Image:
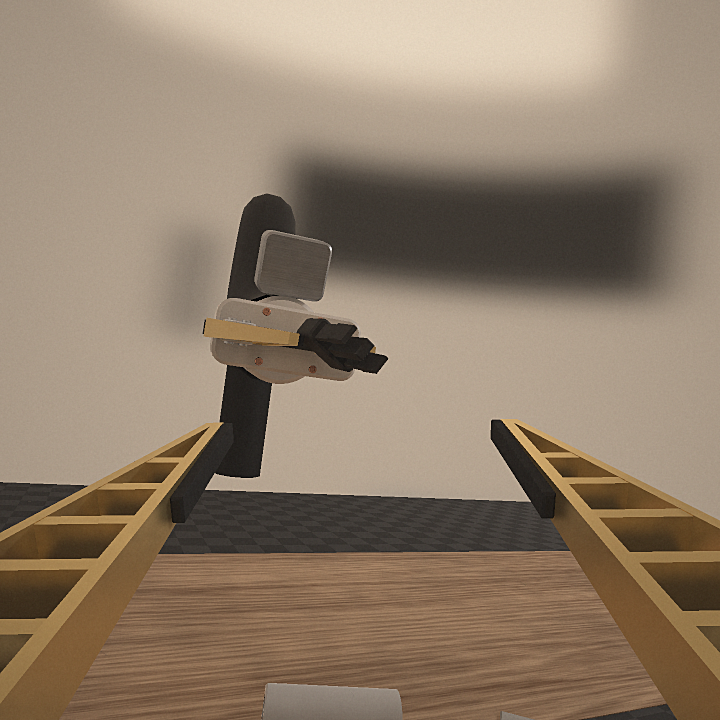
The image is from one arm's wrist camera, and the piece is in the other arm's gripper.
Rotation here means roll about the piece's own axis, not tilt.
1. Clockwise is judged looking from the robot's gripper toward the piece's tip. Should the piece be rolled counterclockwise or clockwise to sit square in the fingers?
Clockwise
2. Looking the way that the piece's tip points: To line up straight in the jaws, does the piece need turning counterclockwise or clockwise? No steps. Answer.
Clockwise
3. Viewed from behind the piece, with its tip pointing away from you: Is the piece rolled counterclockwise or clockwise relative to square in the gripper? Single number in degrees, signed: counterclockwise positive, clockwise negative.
+32
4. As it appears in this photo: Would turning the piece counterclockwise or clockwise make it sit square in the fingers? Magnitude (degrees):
Counterclockwise, 32 deg
